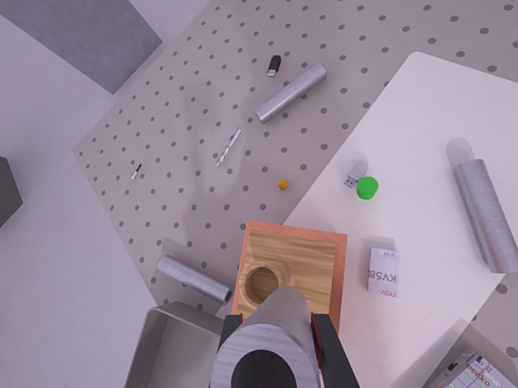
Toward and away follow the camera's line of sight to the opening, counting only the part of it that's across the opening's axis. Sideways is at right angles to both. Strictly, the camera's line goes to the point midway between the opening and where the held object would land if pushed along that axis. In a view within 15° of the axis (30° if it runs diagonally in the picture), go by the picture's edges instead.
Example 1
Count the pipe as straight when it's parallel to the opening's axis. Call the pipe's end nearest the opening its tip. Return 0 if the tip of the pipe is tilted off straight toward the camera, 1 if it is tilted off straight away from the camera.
1
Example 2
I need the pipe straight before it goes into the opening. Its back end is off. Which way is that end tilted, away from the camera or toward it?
Toward the camera.
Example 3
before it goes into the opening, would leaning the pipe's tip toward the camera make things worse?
no
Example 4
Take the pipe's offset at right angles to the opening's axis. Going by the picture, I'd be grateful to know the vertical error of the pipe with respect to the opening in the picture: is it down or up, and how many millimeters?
Down, 21 mm
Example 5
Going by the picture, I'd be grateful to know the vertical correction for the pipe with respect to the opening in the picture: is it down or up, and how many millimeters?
Up, 21 mm
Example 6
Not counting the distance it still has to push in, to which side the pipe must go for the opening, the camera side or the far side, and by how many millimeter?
To the far side, 13 mm.
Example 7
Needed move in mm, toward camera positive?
-13 mm
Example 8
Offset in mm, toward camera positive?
13 mm
